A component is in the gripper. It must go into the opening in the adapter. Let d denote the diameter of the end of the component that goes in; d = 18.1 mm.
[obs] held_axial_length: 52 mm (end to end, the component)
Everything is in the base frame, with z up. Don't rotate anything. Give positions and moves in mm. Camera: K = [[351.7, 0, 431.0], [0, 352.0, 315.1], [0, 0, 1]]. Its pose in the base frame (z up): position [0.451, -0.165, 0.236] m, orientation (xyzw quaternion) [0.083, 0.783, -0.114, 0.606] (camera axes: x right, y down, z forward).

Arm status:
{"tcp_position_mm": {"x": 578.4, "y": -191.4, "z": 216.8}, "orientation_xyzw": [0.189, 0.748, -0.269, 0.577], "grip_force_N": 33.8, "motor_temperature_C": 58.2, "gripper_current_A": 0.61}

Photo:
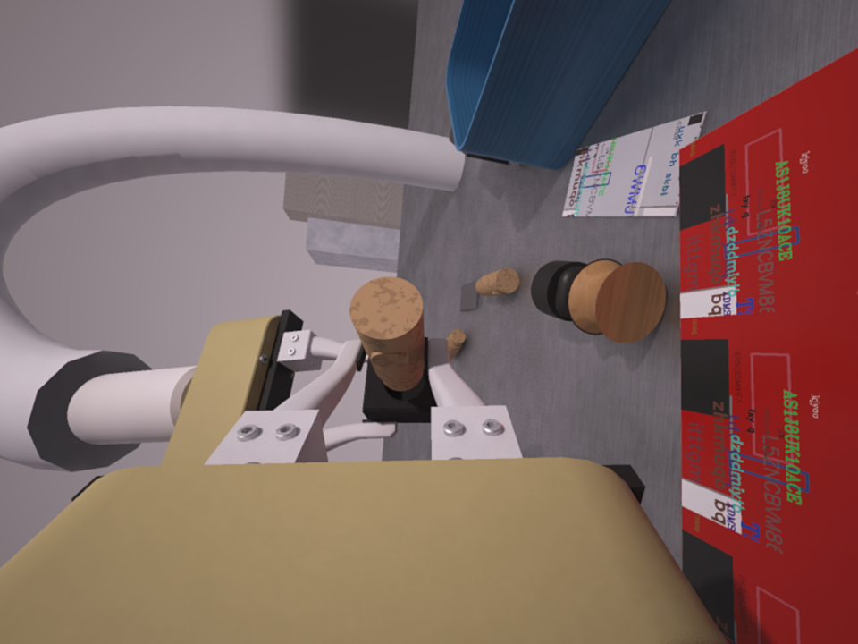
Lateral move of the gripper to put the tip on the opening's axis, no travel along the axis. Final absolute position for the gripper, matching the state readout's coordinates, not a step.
{"x": 578.4, "y": -191.4, "z": 216.7}

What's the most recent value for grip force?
33.8 N

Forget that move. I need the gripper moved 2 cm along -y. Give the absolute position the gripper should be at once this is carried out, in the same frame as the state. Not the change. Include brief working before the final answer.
Now at {"x": 578.4, "y": -191.4, "z": 216.8}
Move by {"x": 0.0, "y": -20.0, "z": 0.0}
x: 578.4 + 0.0 = 578.4
y: -191.4 - 20.0 = -211.4
z: 216.8 + 0.0 = 216.8
Final answer: {"x": 578.4, "y": -211.4, "z": 216.8}
